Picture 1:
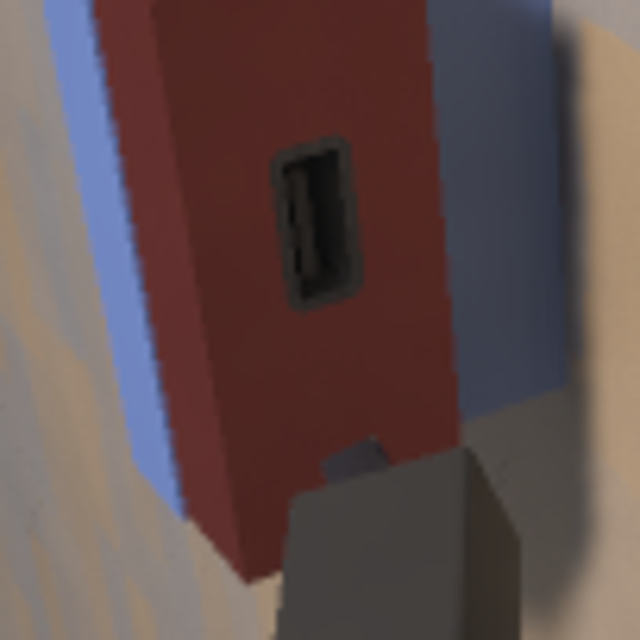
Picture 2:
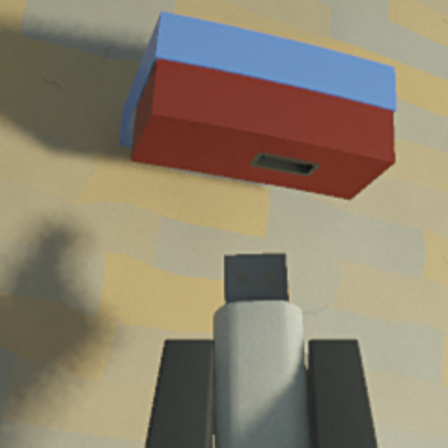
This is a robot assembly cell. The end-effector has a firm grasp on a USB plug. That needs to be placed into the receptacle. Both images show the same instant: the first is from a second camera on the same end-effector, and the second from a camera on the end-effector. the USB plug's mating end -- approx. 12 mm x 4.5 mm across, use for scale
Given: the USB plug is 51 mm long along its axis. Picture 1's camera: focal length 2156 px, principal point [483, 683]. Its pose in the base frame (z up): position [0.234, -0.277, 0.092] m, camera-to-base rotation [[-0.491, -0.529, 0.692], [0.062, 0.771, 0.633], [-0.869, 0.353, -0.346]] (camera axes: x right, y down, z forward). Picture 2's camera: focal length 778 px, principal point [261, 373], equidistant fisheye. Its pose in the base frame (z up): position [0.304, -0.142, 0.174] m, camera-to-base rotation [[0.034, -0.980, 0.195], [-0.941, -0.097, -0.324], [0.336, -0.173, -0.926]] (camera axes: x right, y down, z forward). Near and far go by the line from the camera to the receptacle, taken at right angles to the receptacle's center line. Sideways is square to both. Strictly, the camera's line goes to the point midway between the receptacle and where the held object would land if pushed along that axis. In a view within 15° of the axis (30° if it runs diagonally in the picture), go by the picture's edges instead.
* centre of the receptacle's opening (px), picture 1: [318, 225]
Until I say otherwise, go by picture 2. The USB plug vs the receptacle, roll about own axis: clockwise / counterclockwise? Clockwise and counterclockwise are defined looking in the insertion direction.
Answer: counterclockwise
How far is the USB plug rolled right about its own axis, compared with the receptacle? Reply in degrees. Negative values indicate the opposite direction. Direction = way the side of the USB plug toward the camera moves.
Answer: -19.8
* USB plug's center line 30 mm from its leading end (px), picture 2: [261, 402]
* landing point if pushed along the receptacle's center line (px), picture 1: [232, 354]
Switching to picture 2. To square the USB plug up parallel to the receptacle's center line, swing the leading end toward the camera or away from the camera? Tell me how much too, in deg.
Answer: toward, 13.8°
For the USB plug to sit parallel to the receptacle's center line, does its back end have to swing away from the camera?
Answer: yes
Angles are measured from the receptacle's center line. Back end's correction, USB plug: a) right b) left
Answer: b
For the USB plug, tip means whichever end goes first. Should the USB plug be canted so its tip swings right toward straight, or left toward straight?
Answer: Right
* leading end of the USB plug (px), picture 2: [254, 259]
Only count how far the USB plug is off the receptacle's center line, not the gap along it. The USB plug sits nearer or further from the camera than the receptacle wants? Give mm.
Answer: Nearer, 11 mm.
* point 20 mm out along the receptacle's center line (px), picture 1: [435, 326]
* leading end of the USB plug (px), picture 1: [380, 504]
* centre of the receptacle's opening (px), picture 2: [284, 164]
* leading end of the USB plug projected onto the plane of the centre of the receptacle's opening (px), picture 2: [259, 138]
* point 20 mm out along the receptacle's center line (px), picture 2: [282, 249]
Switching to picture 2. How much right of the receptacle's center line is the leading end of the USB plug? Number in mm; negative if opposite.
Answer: -5
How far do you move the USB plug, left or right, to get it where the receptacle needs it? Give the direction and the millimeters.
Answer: 5 mm right
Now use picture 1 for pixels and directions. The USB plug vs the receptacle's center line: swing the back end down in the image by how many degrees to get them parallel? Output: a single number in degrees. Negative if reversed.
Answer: -12.3
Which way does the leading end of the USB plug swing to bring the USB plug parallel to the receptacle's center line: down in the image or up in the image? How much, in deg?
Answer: down, 12.3°
